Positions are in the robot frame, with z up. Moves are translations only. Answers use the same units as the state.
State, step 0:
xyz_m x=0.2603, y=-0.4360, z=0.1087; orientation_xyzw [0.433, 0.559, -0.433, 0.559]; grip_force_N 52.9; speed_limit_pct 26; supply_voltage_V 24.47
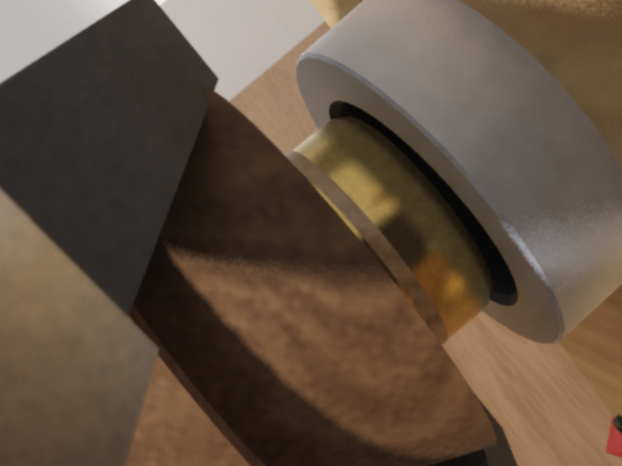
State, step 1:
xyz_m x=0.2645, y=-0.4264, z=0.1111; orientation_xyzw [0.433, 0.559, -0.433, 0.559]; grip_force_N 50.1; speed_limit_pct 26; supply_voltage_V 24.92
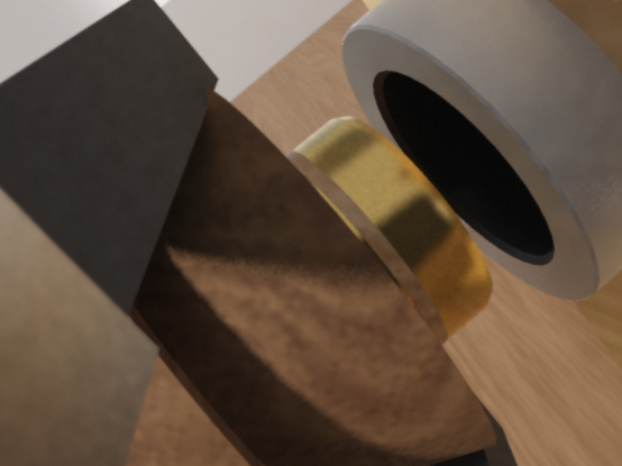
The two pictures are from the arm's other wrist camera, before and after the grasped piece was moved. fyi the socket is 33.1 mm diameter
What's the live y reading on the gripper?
-0.4264
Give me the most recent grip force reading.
50.1 N
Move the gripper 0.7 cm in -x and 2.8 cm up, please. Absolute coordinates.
x=0.2575, y=-0.4264, z=0.1391
